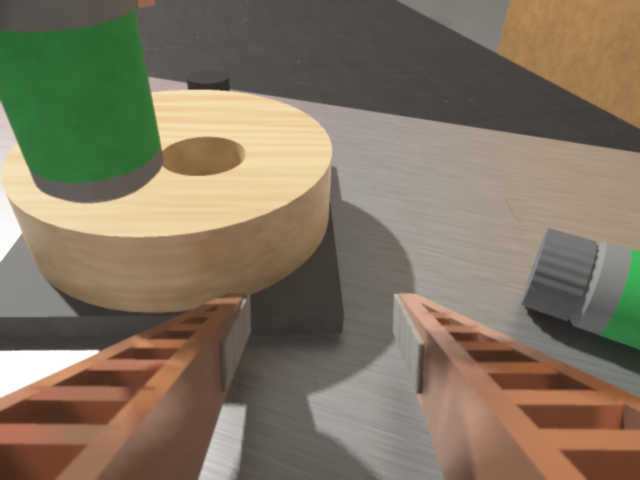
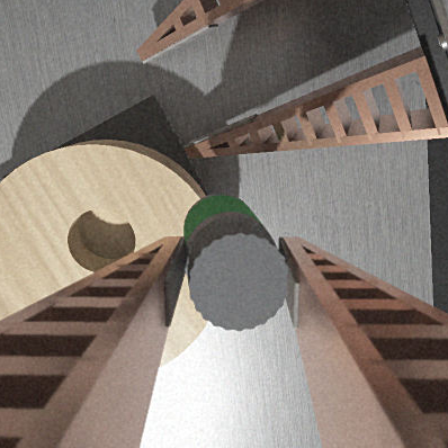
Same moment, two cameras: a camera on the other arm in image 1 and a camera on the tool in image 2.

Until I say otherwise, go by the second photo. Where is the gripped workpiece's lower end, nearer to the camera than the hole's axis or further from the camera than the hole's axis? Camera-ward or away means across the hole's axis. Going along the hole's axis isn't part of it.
nearer
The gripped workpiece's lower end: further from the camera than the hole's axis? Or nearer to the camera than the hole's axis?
nearer
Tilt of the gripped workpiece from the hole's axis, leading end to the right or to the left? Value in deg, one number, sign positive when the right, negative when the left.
-2
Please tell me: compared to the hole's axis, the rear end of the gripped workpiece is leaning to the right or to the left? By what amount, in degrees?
2° right
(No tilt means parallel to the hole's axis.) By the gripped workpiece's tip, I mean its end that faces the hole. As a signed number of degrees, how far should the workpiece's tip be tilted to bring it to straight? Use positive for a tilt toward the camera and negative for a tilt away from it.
+2°
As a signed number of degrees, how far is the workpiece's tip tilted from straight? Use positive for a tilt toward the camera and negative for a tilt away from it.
-2°
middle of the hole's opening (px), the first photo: (203, 154)
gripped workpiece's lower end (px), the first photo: (103, 174)
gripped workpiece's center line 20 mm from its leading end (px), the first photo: (74, 75)
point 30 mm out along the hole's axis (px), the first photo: (190, 49)
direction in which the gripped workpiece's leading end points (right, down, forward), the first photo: [-0.03, 0.77, 0.64]
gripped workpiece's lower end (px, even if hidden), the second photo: (219, 227)
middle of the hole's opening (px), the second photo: (101, 241)
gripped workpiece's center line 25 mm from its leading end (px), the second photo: (227, 249)
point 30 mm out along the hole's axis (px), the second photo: (79, 271)
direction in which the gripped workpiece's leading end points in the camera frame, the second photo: [-0.10, -0.15, 0.98]
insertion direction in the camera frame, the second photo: [-0.05, -0.18, 0.98]
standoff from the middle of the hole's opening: 17 mm
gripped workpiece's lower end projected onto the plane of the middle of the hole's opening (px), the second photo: (217, 214)
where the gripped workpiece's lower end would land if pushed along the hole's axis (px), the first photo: (121, 243)
